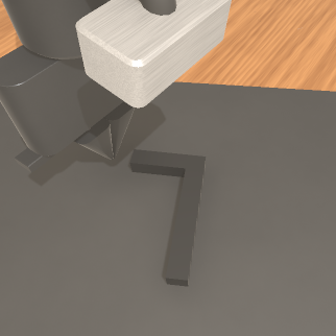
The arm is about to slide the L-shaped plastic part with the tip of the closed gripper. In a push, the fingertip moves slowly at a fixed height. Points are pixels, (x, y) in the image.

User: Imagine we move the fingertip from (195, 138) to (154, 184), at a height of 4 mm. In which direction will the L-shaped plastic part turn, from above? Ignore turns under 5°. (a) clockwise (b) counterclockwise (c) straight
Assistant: b
